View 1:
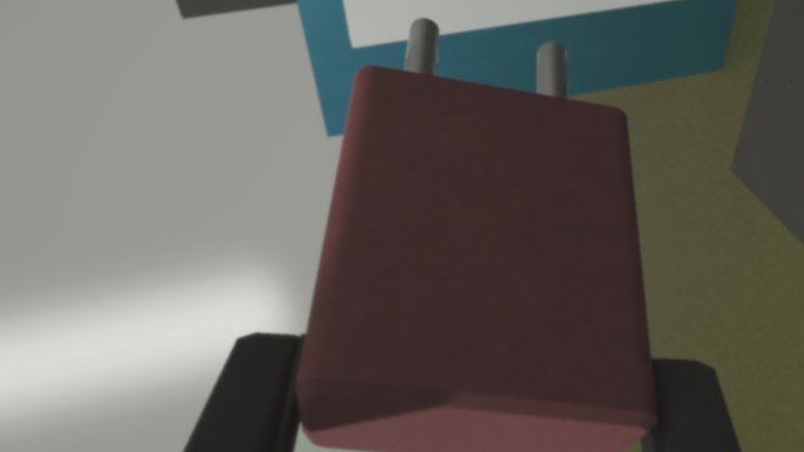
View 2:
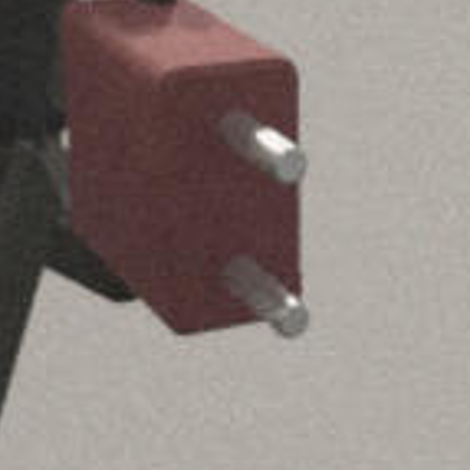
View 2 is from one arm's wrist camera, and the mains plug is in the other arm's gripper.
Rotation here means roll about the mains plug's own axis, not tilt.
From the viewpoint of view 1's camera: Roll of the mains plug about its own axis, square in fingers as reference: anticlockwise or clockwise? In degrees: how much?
8.5° clockwise
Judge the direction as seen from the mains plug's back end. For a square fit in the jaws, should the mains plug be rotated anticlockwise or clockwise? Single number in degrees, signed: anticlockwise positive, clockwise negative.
+8.5
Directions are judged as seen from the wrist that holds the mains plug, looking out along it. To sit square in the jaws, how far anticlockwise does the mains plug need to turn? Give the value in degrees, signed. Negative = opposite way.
+8.5
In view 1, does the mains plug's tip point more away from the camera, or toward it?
away
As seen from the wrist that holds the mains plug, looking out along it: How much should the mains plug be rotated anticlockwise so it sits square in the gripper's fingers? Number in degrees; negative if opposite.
+8.5
